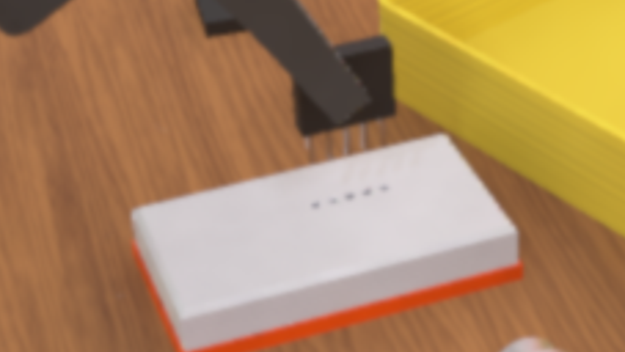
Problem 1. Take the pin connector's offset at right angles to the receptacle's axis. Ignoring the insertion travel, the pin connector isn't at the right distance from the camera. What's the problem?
It's too close to the camera.
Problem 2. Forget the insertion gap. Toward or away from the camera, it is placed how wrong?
Too much toward the camera
